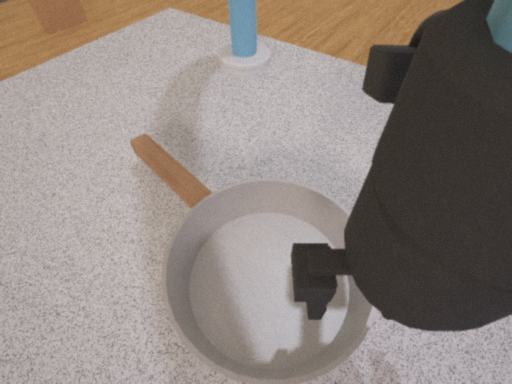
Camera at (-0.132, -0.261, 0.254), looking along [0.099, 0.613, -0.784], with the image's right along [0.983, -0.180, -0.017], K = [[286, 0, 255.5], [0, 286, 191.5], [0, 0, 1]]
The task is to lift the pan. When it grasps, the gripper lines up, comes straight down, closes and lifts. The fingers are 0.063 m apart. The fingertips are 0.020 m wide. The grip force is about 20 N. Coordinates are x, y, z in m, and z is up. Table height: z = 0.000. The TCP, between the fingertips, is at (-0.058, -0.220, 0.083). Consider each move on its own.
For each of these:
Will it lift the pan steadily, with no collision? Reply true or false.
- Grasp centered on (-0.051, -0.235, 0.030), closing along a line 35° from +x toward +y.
false
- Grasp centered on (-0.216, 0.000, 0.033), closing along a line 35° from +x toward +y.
false
